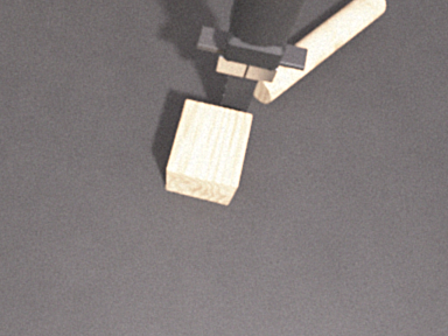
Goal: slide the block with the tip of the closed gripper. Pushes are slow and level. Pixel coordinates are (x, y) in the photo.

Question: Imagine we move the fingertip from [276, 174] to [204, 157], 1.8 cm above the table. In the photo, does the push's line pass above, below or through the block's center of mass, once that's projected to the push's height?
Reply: Through it

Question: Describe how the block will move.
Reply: It slides along with almost no turn.
